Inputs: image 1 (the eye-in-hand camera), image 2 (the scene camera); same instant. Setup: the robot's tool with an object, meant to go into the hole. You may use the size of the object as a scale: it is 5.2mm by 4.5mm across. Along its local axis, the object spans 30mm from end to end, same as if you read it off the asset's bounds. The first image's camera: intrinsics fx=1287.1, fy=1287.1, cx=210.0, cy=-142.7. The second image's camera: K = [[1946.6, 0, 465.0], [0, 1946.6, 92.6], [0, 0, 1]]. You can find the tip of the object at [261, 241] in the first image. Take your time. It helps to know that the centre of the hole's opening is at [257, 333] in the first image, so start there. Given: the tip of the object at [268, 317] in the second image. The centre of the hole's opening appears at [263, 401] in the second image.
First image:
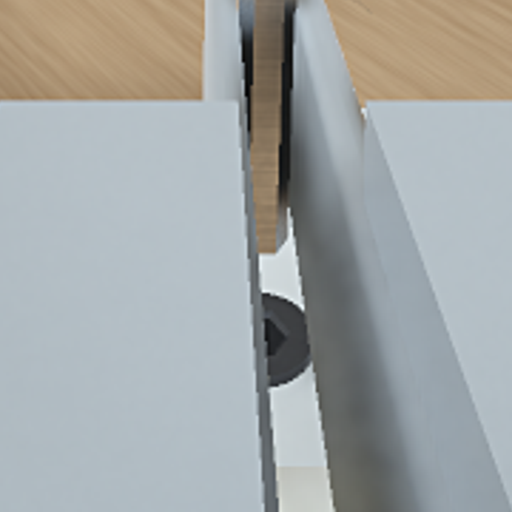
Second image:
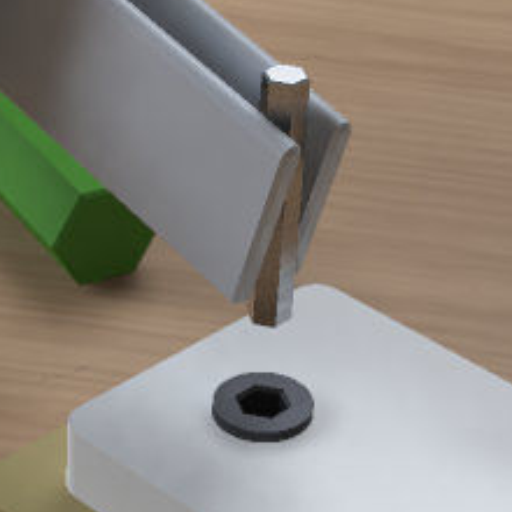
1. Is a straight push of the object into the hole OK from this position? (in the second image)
Yes. It's lined up and straight, so guide it straight in.
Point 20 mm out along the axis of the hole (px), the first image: [260, 170]
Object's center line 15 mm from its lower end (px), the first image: [264, 111]
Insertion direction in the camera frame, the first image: [0.00, 0.92, 0.40]
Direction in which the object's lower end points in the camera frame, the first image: [-0.01, 0.92, 0.40]
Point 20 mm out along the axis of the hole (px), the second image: [274, 252]
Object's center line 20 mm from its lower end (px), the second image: [279, 161]
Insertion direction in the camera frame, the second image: [-0.11, 0.89, 0.45]
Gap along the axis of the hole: 11.6 mm
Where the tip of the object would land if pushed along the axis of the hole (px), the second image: [262, 401]
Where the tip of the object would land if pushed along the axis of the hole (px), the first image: [258, 332]
